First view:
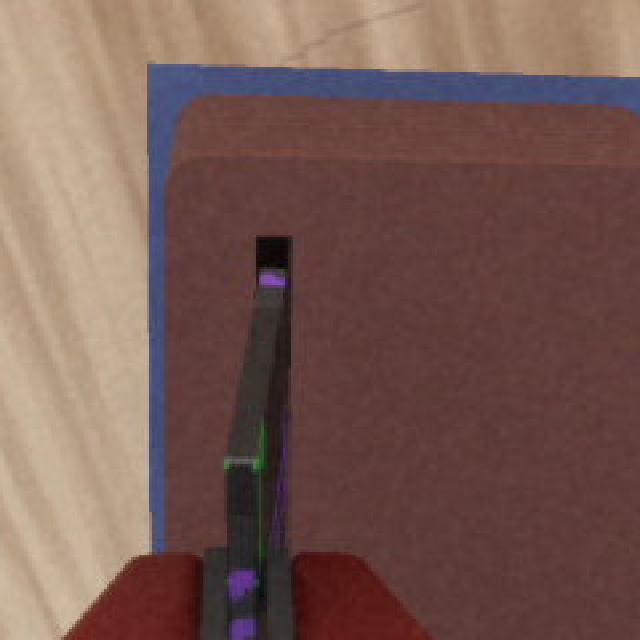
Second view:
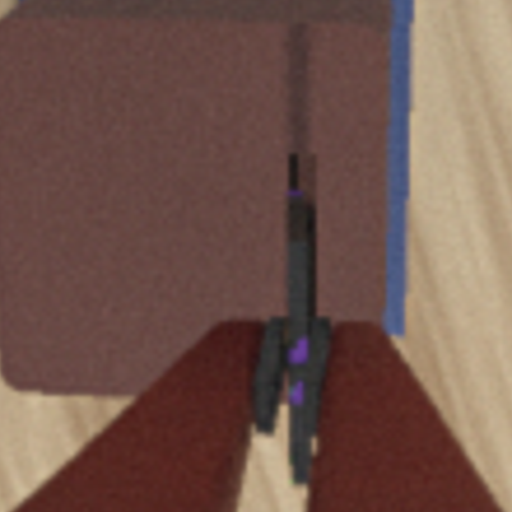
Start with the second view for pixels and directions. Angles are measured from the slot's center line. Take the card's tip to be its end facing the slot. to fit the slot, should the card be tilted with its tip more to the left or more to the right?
right
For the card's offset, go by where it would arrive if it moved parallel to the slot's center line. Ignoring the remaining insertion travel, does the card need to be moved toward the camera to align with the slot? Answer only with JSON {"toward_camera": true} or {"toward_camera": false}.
{"toward_camera": true}
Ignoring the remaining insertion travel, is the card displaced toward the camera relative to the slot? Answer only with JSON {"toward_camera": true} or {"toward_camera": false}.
{"toward_camera": false}
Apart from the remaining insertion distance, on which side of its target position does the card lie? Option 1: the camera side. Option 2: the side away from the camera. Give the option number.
2
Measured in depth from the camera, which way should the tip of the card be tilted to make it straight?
Toward the camera
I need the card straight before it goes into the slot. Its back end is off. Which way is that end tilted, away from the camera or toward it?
Toward the camera.
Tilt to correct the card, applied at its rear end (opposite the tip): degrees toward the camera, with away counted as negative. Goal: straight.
-9°
